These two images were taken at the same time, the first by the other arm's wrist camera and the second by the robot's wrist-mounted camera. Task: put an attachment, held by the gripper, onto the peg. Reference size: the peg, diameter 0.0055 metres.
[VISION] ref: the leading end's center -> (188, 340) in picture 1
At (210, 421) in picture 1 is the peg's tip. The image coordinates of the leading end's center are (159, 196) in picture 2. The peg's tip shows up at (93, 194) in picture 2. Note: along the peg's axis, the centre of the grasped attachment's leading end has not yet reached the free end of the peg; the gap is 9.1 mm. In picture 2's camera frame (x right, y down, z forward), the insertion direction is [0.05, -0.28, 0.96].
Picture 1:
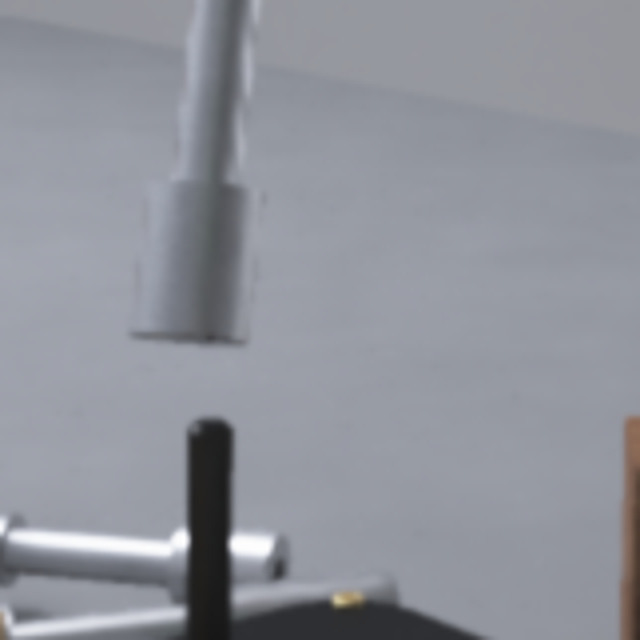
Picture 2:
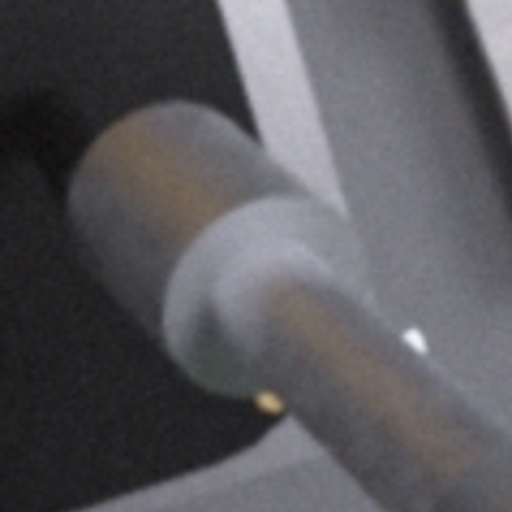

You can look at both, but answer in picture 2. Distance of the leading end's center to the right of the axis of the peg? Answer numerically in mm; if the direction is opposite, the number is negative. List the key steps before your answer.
Leading end at (159, 196), peg at (93, 194)
Gap along the axis ≈ 9.1 mm
Pushed straight on, it lands at (141, 170)
Its miss has a component of 46.8 px to the right
Scale that way ≈ 13.34 px/mm
Offset = 46.8 / 13.34 = 3.5 mm
So: 3.5
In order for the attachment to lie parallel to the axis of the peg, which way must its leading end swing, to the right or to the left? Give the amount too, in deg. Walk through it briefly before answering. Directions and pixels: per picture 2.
Leading end at (159, 196)
30 mm back along its center line: (348, 376)
If it were straight, that would be at (235, 302)
The difference has a component of 123.3 px to the right
At about 16.6 px/mm, that's 123.3 / 16.6 = 7.4 mm
Its back end leans asin(7.4 / 30) = 14° that way, so its leading end points to the left
So: right, 14°
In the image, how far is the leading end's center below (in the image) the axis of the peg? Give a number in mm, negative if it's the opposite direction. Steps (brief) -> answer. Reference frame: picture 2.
Leading end at (159, 196), peg at (93, 194)
Gap along the axis ≈ 9.1 mm
Pushed straight on, it lands at (141, 170)
Its miss has a component of 25.1 px toward the top of the picture
Scale that way ≈ 13.11 px/mm
Offset = 25.1 / 13.11 = 1.9 mm
So: -1.9
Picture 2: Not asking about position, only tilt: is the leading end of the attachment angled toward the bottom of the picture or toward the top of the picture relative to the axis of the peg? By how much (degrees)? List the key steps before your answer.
Leading end at (159, 196)
30 mm back along its center line: (348, 376)
If it were straight, that would be at (235, 302)
The difference has a component of 78.5 px toward the bottom of the picture
At about 16.0 px/mm, that's 78.5 / 16.0 = 4.9 mm
Its back end leans asin(4.9 / 30) = 9° that way, so its leading end points toward the top of the picture
So: up, 9°
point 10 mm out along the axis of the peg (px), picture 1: (211, 338)
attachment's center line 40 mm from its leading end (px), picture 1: (224, 12)
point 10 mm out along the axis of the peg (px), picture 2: (111, 224)
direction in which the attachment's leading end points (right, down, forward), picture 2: [-0.20, -0.43, 0.88]
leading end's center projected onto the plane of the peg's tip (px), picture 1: (187, 415)
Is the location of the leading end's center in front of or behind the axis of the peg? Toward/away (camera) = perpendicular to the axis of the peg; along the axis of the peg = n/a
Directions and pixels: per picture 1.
behind
